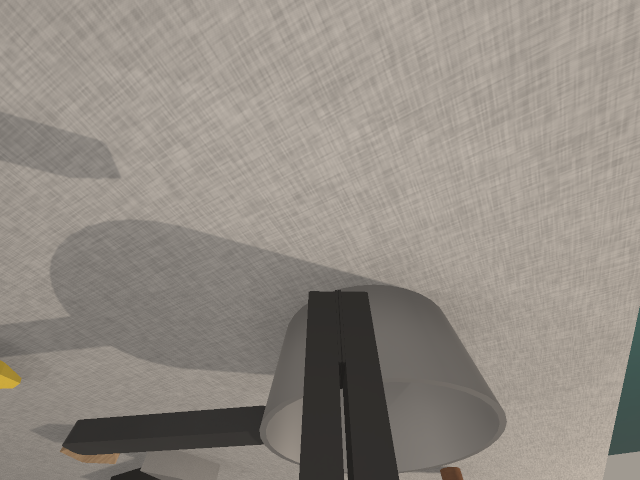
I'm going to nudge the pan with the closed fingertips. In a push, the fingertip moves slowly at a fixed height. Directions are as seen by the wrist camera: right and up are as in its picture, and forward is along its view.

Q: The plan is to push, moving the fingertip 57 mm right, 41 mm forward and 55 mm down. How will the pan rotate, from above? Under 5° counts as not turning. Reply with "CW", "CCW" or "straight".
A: CW
